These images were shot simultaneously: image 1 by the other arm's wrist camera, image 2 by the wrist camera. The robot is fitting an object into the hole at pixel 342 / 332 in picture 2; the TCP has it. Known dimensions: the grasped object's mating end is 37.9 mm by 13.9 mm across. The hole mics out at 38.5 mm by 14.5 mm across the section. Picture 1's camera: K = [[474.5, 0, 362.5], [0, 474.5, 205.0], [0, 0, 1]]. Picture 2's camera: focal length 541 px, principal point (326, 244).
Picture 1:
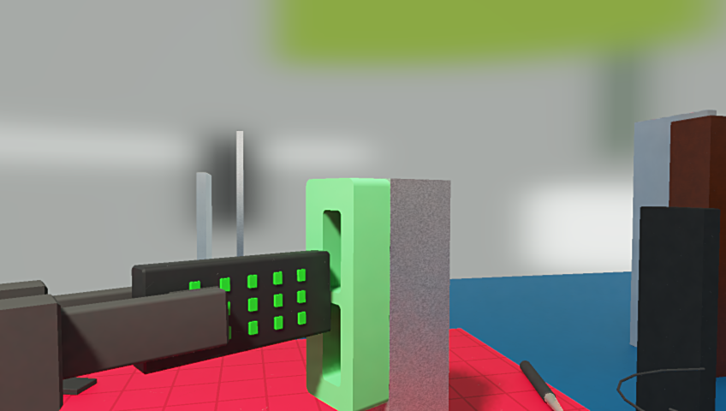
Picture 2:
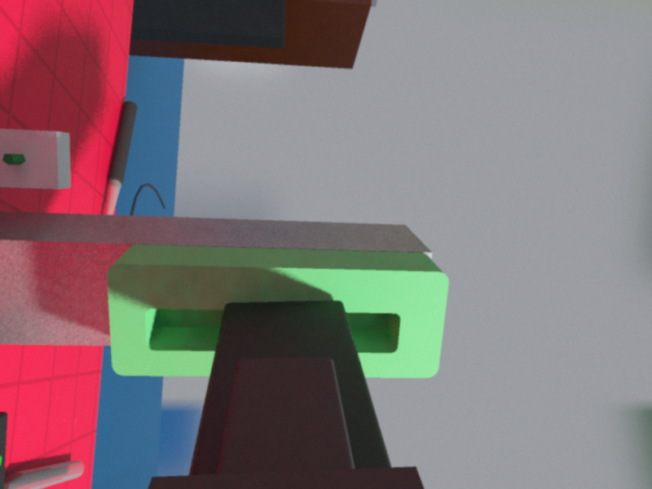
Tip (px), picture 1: (322, 289)
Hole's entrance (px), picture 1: (331, 250)
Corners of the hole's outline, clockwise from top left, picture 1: (322, 209), (341, 210), (340, 294), (322, 289)
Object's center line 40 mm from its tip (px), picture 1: (246, 301)
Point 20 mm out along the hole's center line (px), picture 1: (295, 254)
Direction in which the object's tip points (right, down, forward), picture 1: [0.74, -0.01, 0.67]
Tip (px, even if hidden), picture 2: (284, 320)
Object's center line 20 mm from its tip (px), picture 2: (285, 350)
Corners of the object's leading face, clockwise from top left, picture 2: (226, 303), (341, 301), (340, 336), (228, 339)
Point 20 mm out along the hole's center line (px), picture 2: (349, 361)
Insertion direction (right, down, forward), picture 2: [-0.08, -0.27, 0.96]
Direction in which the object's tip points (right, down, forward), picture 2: [-0.09, -0.30, 0.95]
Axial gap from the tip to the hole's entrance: 1.8 mm
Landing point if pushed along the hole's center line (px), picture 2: (284, 318)
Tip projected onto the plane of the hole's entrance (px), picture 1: (325, 289)

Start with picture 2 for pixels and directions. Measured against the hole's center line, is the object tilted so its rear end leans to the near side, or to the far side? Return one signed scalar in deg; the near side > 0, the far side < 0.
-2

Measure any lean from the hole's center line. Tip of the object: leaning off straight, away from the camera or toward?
Toward

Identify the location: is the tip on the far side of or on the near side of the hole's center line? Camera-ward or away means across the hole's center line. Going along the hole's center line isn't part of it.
Near side

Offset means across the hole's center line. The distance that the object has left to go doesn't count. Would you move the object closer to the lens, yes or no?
No

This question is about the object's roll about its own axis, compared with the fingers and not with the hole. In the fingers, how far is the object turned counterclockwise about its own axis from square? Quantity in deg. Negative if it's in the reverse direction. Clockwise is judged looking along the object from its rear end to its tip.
0

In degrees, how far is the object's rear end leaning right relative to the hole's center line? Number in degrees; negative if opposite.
0

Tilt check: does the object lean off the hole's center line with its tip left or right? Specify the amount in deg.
0 degrees

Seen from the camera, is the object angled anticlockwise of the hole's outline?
Yes

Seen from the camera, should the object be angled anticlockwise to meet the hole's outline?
No

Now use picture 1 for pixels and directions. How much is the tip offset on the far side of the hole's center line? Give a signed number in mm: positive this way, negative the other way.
8.6

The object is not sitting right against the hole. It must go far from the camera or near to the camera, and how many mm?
Near to the camera, by 8.6 mm.
